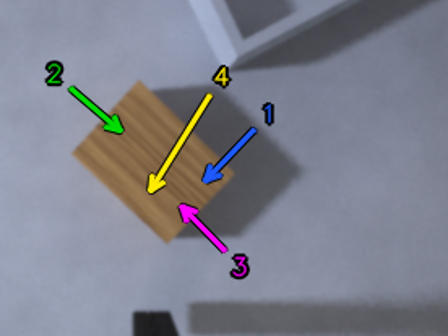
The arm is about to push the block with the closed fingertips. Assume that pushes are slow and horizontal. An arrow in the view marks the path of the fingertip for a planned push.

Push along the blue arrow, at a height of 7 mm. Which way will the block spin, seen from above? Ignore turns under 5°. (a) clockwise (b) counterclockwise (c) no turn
a
